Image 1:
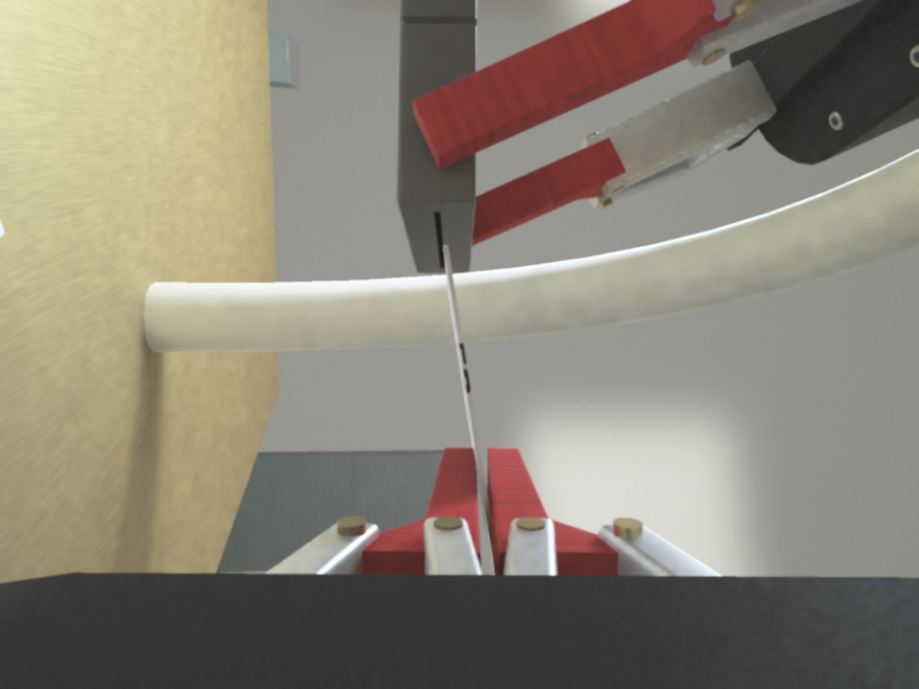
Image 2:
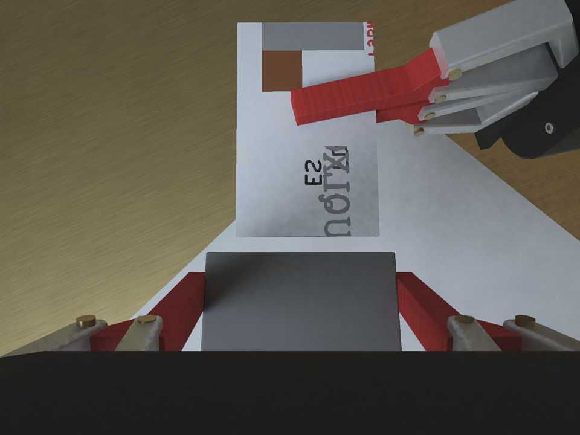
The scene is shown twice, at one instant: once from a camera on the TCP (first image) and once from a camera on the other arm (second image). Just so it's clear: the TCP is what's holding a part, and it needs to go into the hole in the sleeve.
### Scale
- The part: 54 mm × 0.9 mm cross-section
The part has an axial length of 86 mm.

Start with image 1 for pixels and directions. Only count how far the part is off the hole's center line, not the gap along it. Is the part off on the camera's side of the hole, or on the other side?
the camera's side
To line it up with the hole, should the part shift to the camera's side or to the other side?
the other side
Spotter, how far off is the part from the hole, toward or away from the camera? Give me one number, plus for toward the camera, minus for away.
+3 mm
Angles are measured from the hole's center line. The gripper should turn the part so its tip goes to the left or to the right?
So the tip goes to the right.
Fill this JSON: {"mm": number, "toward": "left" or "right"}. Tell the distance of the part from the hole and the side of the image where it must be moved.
{"mm": 2, "toward": "left"}
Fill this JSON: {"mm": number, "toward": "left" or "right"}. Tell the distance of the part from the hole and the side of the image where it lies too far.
{"mm": 2, "toward": "right"}
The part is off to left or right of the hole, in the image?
Right
